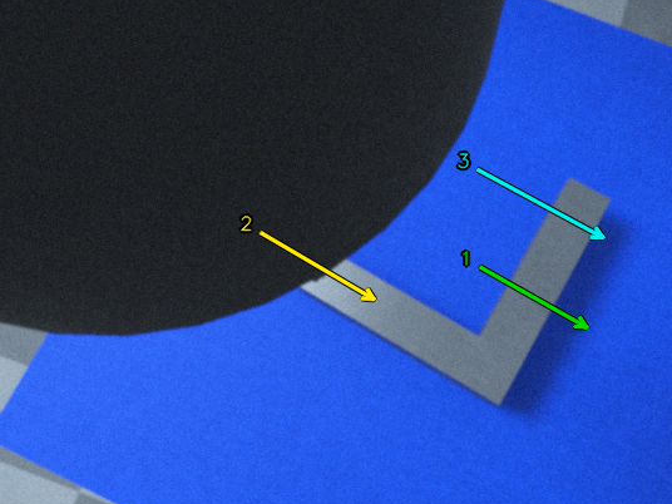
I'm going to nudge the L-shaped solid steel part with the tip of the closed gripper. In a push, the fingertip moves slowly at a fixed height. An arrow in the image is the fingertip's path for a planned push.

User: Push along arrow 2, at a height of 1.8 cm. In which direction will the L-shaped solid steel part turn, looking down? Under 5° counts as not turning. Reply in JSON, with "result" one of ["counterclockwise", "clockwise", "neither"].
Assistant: {"result": "counterclockwise"}
